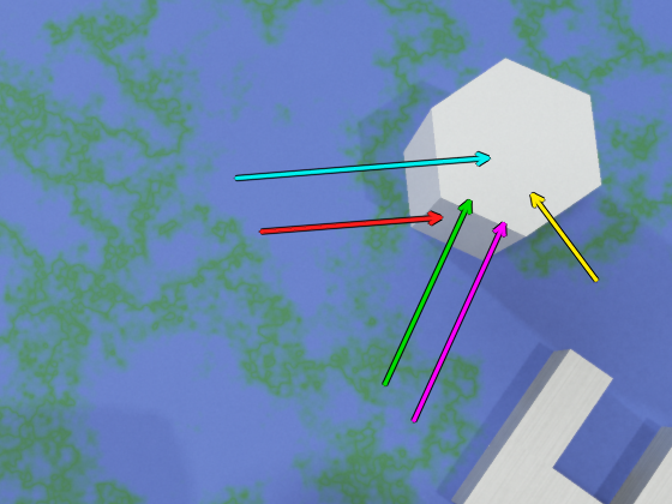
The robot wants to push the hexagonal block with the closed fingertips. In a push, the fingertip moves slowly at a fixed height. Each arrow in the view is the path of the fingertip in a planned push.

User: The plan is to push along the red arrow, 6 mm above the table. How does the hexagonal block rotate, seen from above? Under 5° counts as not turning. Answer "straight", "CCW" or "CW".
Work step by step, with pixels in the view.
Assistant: The push goes from (261, 231) to (440, 217).
In the view, it goes mostly right.
The center of mass is at (493, 166). Projected to the push's height, it's at (481, 178).
The push's line passes below the center of mass.
Pushing right, below the center of mass, turns it counterclockwise.
Answer: CCW
